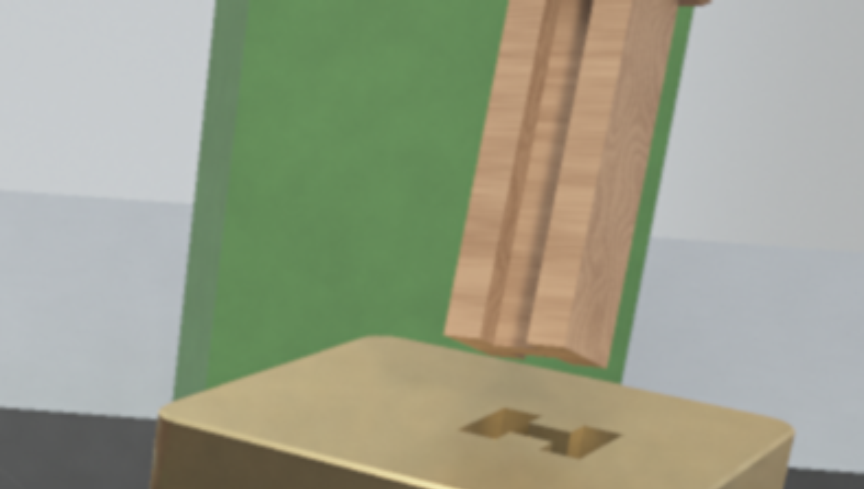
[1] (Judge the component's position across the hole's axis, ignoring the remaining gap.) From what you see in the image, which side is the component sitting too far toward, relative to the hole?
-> The left
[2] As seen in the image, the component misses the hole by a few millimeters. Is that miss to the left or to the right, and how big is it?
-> To the left, 4 mm
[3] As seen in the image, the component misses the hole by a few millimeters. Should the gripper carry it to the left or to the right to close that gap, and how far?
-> To the right, 4 mm
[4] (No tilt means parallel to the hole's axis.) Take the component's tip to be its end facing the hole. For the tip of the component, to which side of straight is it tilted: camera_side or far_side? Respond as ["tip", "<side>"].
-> ["tip", "camera_side"]
